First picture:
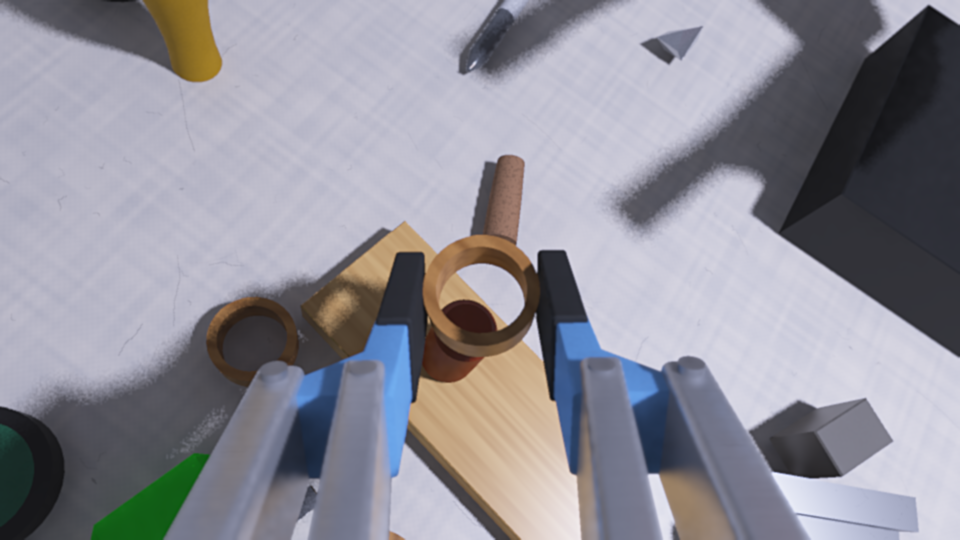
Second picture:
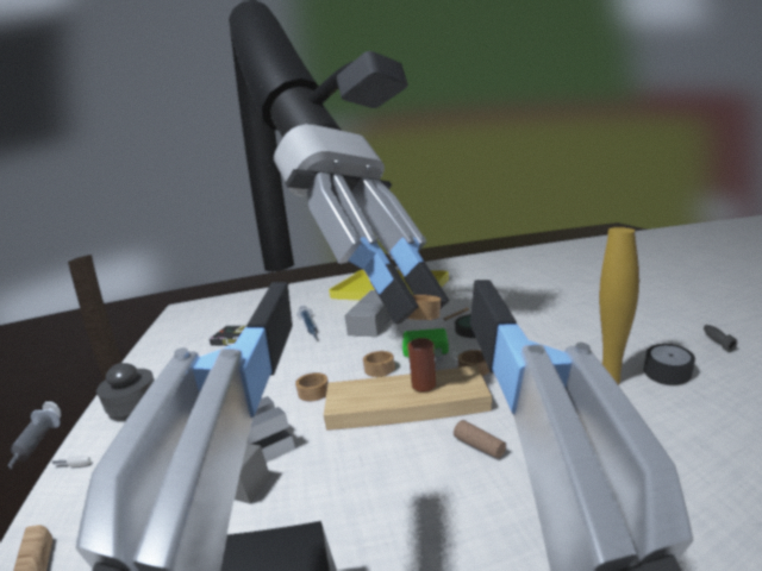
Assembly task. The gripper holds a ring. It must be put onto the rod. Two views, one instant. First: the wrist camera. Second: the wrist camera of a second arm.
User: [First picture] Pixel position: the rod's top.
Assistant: [467, 328]

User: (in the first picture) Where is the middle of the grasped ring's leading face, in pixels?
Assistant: [481, 303]

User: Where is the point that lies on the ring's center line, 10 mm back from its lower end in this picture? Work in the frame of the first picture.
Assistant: [481, 291]

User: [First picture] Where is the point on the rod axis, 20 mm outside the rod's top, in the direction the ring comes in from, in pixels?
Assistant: [481, 308]

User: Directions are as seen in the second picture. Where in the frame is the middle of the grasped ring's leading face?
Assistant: [419, 315]

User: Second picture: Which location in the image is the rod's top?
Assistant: [420, 341]

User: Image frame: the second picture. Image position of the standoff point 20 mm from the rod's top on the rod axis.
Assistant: [418, 315]

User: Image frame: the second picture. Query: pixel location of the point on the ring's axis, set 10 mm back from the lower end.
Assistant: [420, 301]

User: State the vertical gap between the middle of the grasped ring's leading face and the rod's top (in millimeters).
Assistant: 20 mm

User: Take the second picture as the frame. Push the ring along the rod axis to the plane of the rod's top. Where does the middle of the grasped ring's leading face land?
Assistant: [421, 342]

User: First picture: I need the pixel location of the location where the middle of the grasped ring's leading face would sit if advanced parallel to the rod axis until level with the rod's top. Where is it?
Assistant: [467, 324]

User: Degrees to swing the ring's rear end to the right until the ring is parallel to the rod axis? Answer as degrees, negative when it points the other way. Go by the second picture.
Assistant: -7

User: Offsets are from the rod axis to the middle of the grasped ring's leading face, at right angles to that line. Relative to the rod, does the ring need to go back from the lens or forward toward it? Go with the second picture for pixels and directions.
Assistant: Back from the lens, 1 mm.

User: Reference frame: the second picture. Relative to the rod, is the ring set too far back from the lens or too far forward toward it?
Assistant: Too far forward toward the lens, 1 mm.

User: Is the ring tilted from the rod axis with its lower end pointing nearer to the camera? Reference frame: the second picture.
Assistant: Yes

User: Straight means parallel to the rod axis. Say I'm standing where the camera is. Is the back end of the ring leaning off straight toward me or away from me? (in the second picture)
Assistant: Away
